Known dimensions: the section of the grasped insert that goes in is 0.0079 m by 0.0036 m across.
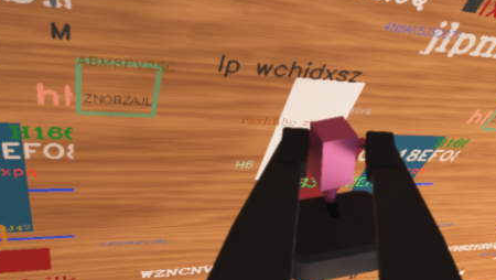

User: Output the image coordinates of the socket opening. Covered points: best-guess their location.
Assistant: [333, 209]
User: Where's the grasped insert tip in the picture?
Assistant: [328, 196]
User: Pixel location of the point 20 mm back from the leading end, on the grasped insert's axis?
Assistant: [331, 155]
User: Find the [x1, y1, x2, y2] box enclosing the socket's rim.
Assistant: [326, 200, 340, 218]
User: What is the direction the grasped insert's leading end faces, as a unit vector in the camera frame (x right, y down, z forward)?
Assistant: [0.00, 0.75, 0.66]
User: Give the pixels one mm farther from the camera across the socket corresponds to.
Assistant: 2.1
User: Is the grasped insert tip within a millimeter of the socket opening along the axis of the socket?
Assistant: Yes
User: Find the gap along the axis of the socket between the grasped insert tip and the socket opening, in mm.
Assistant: 0.5
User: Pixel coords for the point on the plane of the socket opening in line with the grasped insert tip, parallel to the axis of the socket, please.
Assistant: [328, 197]
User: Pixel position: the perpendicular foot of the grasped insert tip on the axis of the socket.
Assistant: [333, 208]
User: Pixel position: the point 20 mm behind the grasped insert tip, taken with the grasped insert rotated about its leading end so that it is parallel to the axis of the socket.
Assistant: [330, 160]
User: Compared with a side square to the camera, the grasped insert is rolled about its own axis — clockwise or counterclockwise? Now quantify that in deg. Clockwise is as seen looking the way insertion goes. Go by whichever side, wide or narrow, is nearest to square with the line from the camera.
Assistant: 25° counterclockwise
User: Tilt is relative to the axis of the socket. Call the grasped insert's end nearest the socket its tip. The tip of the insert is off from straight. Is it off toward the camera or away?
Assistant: toward
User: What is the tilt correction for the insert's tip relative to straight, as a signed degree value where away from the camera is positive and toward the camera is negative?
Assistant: +7°
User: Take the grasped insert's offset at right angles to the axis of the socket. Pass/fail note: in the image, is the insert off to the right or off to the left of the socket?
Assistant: Off to the left
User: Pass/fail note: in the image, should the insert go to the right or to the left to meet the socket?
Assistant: To the right
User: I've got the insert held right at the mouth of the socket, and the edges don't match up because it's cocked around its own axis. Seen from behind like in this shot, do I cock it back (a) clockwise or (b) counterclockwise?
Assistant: a
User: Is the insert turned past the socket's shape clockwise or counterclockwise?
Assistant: counterclockwise
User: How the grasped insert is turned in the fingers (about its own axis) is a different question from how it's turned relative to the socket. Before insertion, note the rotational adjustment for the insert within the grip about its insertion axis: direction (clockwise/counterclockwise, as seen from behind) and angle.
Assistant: Clockwise, 24°
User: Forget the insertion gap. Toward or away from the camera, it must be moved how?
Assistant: Toward the camera
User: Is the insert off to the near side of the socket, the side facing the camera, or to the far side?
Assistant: far
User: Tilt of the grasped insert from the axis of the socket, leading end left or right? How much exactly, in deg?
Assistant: 1° left
